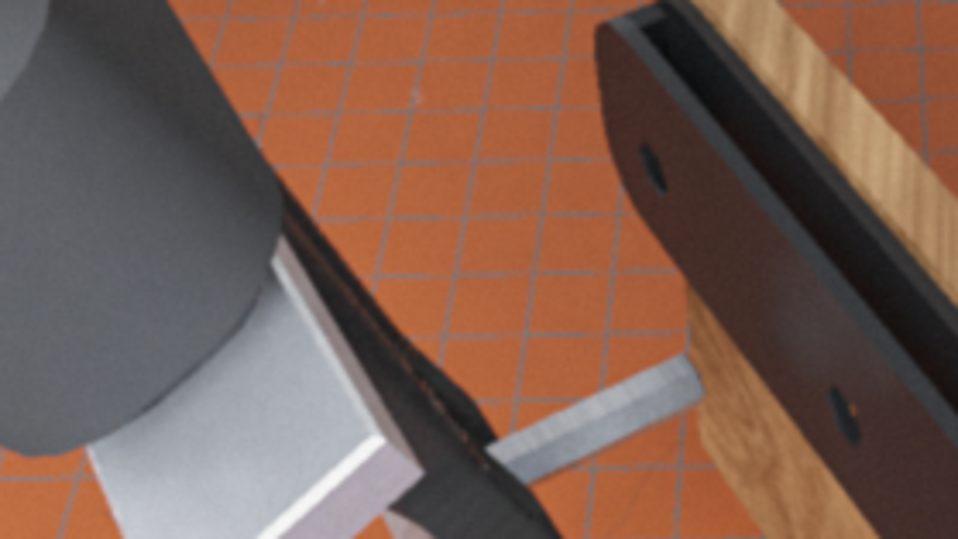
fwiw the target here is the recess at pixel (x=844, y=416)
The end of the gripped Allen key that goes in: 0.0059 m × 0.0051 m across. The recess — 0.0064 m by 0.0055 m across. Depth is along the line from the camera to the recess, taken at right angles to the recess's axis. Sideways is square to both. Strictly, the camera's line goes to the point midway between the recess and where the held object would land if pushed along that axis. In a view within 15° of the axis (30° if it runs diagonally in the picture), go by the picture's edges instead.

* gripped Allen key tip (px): (694, 377)
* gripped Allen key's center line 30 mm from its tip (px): (435, 503)
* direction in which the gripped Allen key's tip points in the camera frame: [0.86, -0.33, 0.39]
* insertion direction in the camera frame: [0.86, -0.33, 0.39]
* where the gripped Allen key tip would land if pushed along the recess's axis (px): (743, 353)

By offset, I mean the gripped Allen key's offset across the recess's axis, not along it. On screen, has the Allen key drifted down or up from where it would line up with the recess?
Up

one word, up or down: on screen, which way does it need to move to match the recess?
down

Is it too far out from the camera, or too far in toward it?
Too far out from the camera, 22.2 mm.

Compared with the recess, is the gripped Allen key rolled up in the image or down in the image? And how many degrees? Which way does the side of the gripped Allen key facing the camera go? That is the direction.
Can't tell exactly from this view: probably between 20 degrees up and 9 degrees down. A closer look or another angle would help.

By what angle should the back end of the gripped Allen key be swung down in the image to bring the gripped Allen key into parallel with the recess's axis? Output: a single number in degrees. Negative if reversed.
0
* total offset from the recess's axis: 24.4 mm
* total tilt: 0 degrees
